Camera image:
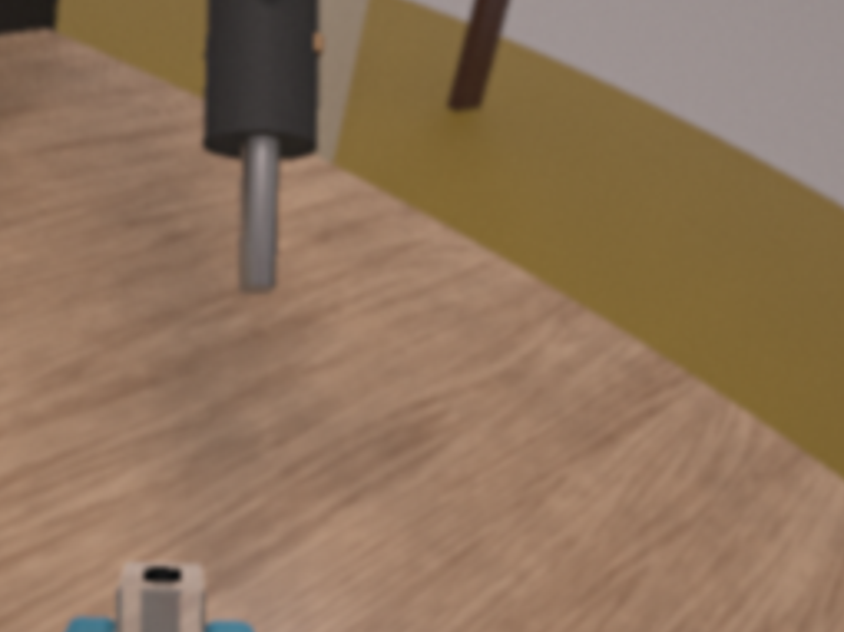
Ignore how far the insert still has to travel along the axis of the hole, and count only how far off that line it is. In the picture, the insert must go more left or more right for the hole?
More left
